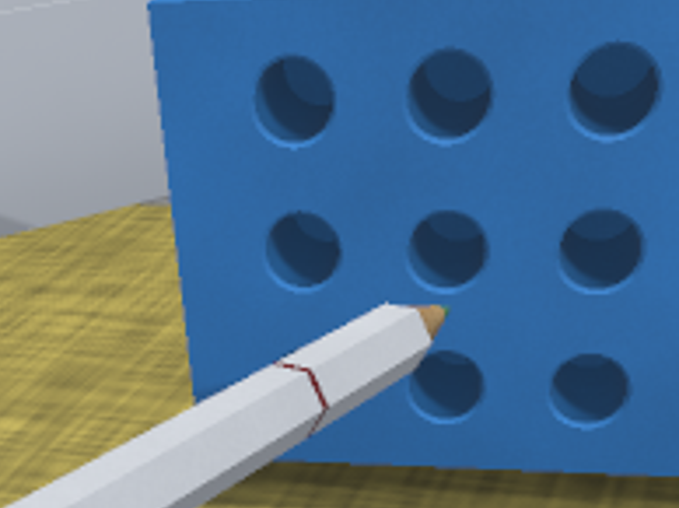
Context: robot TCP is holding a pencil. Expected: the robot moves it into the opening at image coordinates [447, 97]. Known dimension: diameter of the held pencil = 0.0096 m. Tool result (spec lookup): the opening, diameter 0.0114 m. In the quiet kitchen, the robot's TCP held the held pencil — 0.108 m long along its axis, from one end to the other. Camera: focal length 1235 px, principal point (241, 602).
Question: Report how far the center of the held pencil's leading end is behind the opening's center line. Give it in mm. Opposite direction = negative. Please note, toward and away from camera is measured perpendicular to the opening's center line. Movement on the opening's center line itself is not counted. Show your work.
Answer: Leading end at (447, 309), opening at (447, 97)
Gap along the axis ≈ 12.6 mm
Pushed straight in, it lands at (456, 276)
Its miss has a component of 168.8 px away from the viewer
Scale that way ≈ 7.05 px/mm
Offset = 168.8 / 7.05 = 23.9 mm
So: 23.9

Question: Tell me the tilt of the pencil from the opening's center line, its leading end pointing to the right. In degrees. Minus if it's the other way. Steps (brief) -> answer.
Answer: Leading end at (447, 309)
50 mm back along its center line: (248, 425)
If it were straight, that would be at (399, 486)
The difference has a component of 163.7 px to the left
At about 8.97 px/mm, that's 163.7 / 8.97 = 18.2 mm
Its tail end leans asin(18.2 / 50) = 21° that way, so its leading end points to the right
So: 21

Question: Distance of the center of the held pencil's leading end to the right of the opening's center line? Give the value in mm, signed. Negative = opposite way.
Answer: 9.0
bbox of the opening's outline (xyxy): [406, 53, 489, 139]
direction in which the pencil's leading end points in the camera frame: [0.57, -0.43, 0.70]
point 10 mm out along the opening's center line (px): (439, 116)
